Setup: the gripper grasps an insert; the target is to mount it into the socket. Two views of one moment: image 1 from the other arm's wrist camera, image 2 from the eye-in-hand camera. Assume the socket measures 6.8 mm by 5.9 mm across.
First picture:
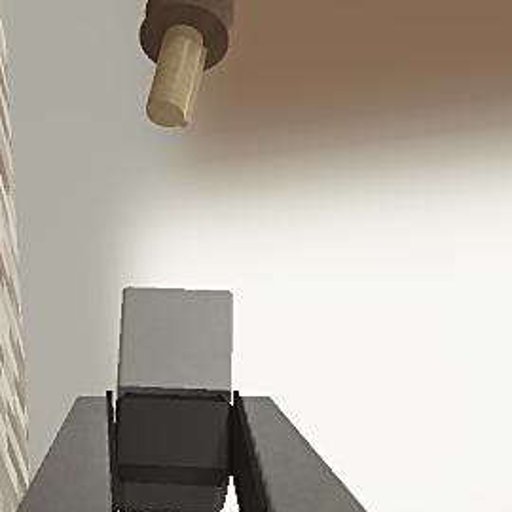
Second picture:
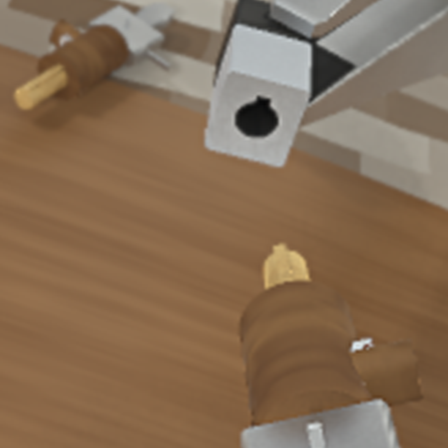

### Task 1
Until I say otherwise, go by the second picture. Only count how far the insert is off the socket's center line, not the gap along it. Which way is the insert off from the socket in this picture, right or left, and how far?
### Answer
Right, 5.0 mm
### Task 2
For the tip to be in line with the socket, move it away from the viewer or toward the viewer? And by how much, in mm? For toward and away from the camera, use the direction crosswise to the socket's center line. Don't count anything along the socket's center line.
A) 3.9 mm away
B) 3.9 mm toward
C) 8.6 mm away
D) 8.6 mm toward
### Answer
B
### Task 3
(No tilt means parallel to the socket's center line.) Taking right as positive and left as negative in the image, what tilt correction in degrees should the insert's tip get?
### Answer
7°
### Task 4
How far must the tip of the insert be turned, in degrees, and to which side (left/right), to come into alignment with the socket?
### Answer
7 degrees, right
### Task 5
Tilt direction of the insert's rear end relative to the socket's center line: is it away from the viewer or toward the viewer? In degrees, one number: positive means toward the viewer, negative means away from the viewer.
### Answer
8
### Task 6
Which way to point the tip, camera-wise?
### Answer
Toward the camera.
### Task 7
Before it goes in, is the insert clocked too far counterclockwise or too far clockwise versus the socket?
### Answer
counterclockwise
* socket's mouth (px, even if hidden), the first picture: (175, 315)
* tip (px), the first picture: (165, 114)
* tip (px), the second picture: (284, 267)
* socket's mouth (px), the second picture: (256, 120)
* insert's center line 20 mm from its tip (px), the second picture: (301, 357)
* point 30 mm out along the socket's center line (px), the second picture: (246, 245)
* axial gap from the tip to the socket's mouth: 29.2 mm
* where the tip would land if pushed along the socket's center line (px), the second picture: (289, 144)
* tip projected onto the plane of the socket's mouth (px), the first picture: (157, 288)
